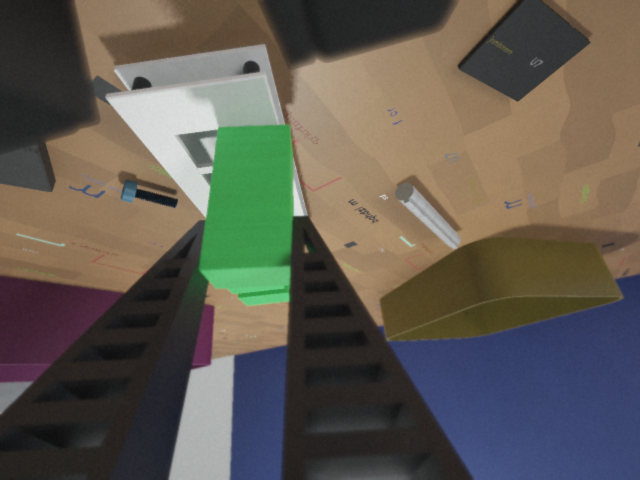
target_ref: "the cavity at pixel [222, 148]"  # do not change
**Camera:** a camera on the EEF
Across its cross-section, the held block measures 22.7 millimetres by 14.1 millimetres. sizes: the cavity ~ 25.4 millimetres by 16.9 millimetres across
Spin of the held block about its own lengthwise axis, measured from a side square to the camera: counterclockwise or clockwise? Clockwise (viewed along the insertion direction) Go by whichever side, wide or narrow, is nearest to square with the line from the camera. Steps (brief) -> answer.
Across its tip, its midline runs from (224, 142) to (291, 140)
Square to the camera, that would run from (222, 137) to (291, 145)
So it's rolled about 12° counterclockwise
So: Counterclockwise
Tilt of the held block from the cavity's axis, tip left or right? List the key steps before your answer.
Tip at (257, 141)
30 mm back along its center line: (253, 217)
If it were straight, that would be at (257, 218)
The difference has a component of 3.8 px left
At about 3.46 px/mm, that's 3.8 / 3.46 = 1.1 mm
Its back end leans asin(1.1 / 30) = 2° that way, so its tip points right
So: Right
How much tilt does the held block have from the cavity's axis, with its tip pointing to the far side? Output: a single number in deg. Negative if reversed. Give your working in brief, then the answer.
If it were straight, the held block would be seen about 46° from end-on
It's seen about 46° from end-on
Its back end leans 46 - 46 = 0°
So: 0
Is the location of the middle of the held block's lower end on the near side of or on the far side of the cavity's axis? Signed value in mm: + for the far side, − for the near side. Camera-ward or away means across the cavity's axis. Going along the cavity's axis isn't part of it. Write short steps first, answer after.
Tip at (257, 141), cavity at (222, 148)
Gap along the axis ≈ 0.7 mm
Pushed straight in, it lands at (257, 140)
Its miss has a component of 11.8 px to the near side
Scale that way ≈ 2.07 px/mm
Offset = 11.8 / 2.07 = 5.7 mm
So: -5.7
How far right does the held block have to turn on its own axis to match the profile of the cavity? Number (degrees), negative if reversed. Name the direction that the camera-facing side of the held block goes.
-5
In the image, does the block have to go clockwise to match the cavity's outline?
No.
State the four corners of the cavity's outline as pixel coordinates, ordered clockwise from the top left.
(174, 135), (251, 124), (264, 159), (197, 168)
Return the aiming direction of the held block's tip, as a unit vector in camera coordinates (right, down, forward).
[-0.05, -0.89, 0.46]
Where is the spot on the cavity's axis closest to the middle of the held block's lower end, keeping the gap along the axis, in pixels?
(222, 149)
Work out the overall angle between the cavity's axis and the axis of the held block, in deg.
2
